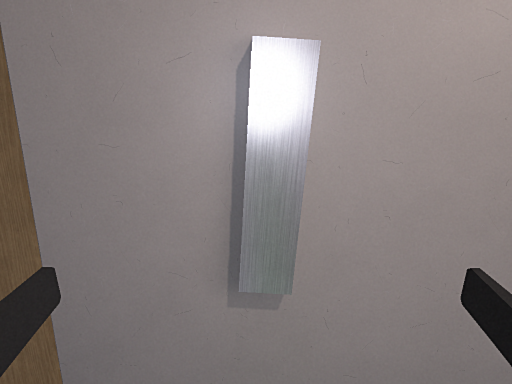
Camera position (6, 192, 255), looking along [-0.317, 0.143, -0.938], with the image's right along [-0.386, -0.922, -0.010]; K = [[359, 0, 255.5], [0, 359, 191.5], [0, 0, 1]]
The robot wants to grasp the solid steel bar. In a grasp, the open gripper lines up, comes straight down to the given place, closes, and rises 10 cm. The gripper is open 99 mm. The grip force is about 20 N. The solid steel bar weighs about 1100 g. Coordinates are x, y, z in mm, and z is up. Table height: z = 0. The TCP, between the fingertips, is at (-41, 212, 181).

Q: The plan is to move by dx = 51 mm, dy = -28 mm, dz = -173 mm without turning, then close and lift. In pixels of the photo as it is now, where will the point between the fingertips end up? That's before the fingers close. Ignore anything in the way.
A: (269, 48)

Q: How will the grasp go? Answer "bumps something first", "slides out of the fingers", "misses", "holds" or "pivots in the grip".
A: pivots in the grip
